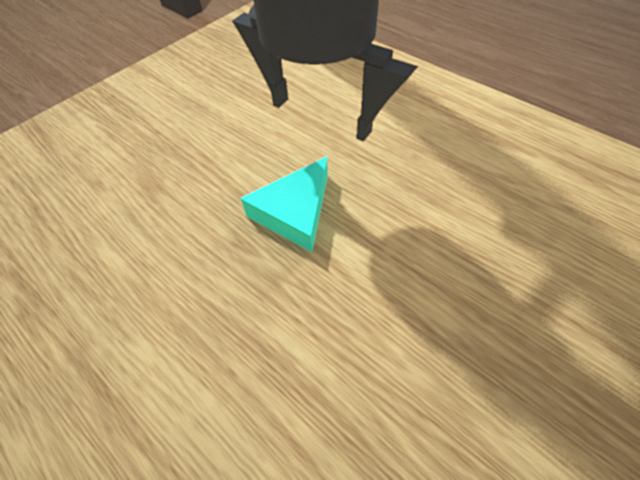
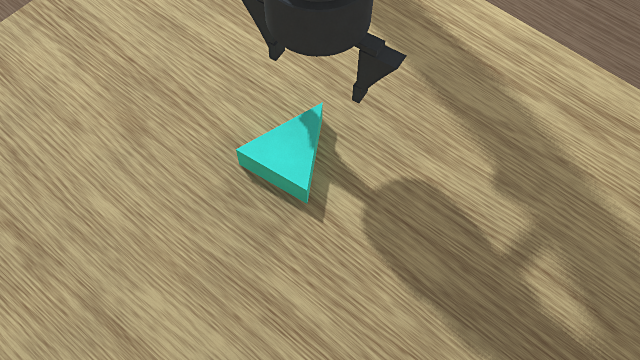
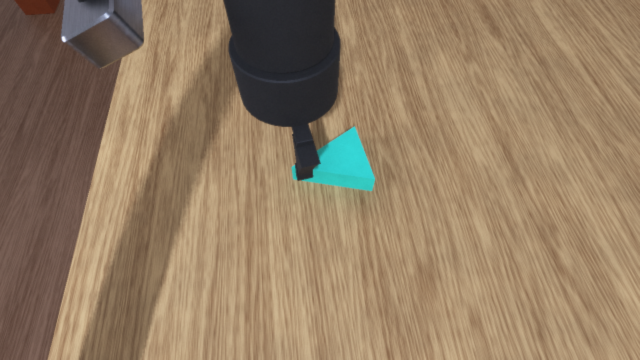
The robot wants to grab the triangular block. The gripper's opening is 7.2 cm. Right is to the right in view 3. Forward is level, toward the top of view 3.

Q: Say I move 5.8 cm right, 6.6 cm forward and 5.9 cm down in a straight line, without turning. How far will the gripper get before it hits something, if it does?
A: About 8.1 cm
